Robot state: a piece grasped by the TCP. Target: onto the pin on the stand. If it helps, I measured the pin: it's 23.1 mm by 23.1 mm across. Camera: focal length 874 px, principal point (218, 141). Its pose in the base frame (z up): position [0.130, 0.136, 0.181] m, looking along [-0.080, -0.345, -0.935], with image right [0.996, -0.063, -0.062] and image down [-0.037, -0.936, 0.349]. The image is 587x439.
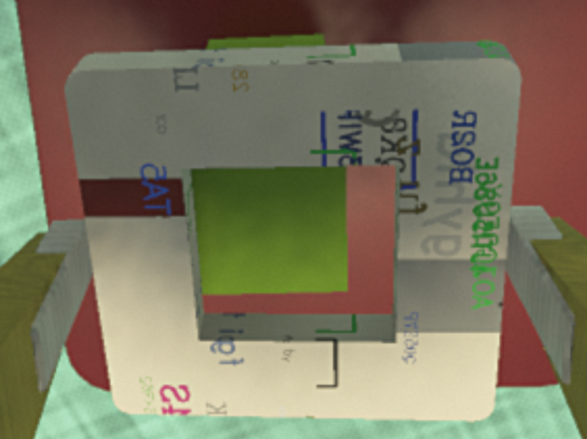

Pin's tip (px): (264, 221)
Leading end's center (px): (293, 233)
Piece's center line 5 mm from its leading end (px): (292, 253)
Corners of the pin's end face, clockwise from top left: (176, 148), (345, 142), (347, 291), (189, 295)
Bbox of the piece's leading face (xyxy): [74, 39, 512, 390]
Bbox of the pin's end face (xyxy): [176, 142, 347, 295]
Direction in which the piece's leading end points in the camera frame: [0.10, -0.43, 0.90]
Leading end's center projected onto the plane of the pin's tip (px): (293, 221)
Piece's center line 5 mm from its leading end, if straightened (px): (294, 250)
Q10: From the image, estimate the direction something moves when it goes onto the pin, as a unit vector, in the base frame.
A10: [0.00, 0.00, -1.00]
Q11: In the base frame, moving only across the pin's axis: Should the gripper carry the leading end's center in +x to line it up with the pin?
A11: No
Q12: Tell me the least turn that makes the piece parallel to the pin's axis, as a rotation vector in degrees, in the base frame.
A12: [-5, 3, 0]
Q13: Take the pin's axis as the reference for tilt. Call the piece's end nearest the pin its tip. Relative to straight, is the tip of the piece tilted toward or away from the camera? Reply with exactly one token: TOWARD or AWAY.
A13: TOWARD
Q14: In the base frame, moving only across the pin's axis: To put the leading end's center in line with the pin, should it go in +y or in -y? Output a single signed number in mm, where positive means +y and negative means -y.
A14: 0
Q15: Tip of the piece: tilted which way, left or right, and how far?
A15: 2.5° to the right
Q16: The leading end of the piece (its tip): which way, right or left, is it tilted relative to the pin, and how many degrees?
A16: Right, 2.5°
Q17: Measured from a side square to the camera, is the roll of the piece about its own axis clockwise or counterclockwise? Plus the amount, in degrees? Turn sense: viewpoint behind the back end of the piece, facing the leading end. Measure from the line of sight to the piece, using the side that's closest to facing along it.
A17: Counterclockwise, 4.3°
